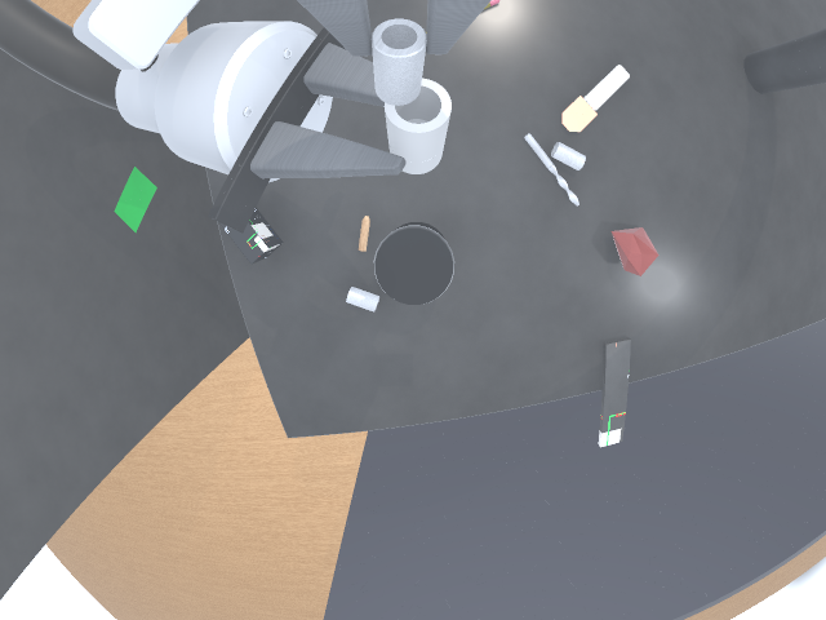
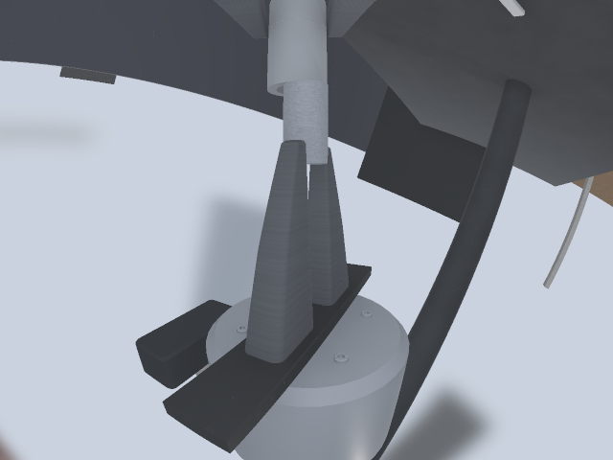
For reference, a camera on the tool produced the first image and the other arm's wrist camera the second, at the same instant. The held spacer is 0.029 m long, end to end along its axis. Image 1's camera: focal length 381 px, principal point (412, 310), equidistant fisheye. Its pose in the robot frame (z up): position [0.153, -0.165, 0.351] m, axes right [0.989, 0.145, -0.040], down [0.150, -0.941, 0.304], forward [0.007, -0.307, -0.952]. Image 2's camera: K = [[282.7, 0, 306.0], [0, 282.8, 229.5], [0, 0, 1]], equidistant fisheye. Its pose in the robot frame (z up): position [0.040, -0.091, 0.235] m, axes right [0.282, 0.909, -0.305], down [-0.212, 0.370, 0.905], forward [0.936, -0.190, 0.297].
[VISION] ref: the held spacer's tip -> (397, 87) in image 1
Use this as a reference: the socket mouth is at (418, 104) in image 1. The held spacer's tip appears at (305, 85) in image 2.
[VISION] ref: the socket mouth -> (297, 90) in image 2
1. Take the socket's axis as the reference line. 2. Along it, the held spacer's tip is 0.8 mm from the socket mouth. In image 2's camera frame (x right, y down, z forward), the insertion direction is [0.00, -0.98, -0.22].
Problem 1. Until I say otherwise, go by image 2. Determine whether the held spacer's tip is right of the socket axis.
yes
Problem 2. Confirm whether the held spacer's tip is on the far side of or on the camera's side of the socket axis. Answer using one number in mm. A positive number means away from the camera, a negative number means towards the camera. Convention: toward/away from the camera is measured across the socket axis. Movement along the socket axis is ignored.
-9
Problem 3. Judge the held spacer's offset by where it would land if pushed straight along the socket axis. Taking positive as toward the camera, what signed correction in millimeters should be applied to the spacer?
-9 mm
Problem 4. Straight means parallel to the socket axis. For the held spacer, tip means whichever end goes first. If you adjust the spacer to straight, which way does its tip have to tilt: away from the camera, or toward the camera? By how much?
Away from the camera, 3 degrees
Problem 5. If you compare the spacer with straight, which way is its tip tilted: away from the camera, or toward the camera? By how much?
Toward the camera, 3 degrees
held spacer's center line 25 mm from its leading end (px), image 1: (399, 44)
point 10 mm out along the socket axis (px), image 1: (418, 88)
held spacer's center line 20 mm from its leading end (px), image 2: (305, 139)
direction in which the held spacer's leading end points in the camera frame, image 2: [0.00, -0.96, -0.27]
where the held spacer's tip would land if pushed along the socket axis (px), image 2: (305, 83)
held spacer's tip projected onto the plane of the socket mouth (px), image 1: (397, 88)
